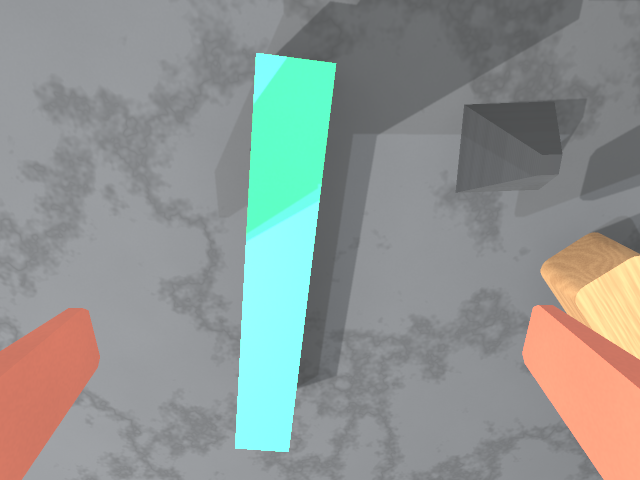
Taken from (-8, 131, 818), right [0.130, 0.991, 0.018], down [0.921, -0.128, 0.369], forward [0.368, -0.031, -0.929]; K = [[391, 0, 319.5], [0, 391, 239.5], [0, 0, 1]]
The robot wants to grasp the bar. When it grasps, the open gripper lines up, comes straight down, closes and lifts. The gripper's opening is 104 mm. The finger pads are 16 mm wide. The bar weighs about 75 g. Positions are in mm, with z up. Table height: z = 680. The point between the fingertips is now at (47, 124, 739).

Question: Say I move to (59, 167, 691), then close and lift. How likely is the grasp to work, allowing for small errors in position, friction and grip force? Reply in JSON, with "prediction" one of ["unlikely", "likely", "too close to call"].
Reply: {"prediction": "unlikely"}

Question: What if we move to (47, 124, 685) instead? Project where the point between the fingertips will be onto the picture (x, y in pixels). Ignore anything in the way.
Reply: (312, 246)

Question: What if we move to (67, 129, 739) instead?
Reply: (343, 395)
